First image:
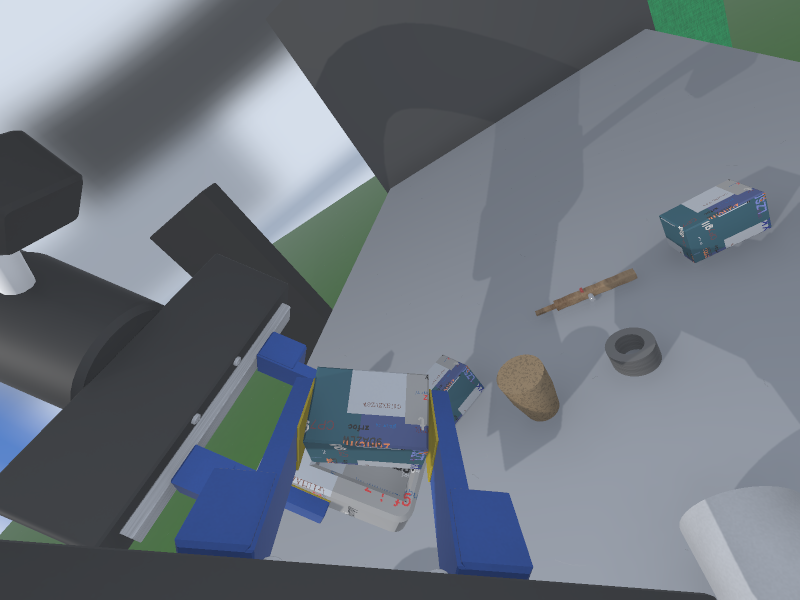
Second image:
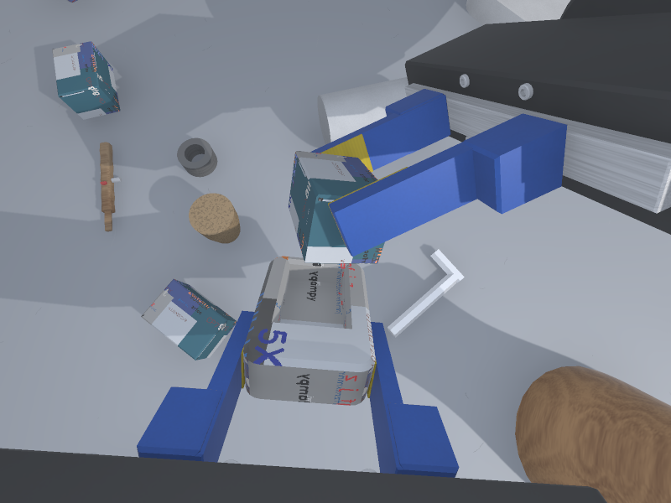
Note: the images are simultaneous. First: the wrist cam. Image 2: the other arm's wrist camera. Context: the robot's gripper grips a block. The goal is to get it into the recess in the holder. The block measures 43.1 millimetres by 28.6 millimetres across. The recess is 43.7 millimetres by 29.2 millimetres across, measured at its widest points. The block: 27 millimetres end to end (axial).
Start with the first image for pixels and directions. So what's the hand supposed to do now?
Swing the block's back end 3° to the right and 4° further from the camera, pivoting on its leading end. Turn it 15° clockwise, as seen from its back end. Move the block 1 mm to the right and 3 mm further from the camera. Then guide it straight in.
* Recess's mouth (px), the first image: (369,449)
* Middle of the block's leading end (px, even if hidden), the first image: (370,430)
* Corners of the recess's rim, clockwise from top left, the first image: (340,407), (421,436), (404,496), (315,462)
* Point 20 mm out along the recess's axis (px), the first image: (372,432)
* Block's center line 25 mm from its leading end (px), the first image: (369,407)
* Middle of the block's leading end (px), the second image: (328,233)
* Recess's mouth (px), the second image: (315,289)
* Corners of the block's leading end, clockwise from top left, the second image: (289,209), (345,212), (374,263), (306,263)
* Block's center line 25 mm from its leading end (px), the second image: (340,178)
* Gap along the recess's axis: 30 mm
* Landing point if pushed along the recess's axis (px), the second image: (322,290)
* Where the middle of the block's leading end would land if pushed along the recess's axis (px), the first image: (366,455)
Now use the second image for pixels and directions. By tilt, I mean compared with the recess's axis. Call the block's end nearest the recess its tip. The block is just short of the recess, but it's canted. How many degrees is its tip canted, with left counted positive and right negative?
+5°
